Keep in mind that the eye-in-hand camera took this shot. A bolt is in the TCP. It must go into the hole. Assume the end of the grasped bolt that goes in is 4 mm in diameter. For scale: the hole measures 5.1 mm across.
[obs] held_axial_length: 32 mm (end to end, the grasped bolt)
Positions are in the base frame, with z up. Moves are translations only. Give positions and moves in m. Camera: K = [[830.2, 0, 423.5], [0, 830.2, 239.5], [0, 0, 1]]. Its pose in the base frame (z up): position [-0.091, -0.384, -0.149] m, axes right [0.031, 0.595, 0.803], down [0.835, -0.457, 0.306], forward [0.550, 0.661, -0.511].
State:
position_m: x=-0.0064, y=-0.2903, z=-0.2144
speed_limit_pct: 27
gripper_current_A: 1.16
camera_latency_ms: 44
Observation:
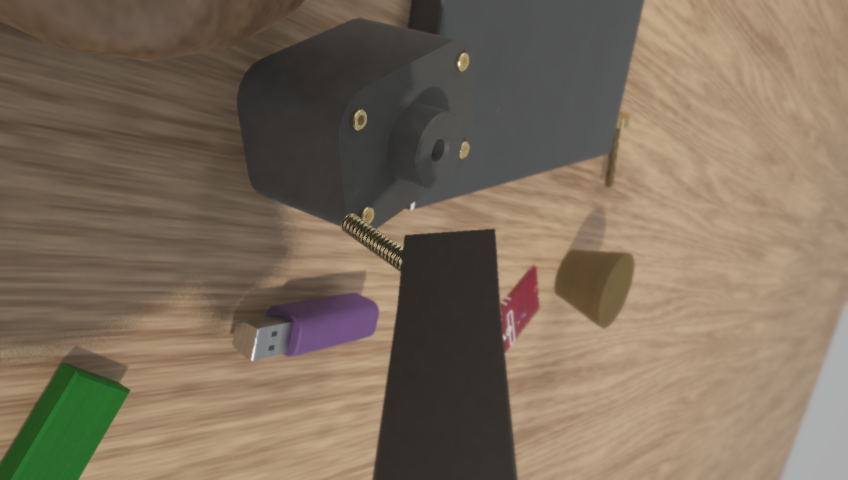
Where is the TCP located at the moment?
x=-0.0064, y=-0.2903, z=-0.2144

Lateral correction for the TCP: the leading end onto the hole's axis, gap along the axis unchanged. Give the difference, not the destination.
x=-0.0006, y=0.0318, z=0.0000

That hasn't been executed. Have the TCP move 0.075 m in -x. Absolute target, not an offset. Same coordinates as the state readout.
x=-0.0814, y=-0.2903, z=-0.2144
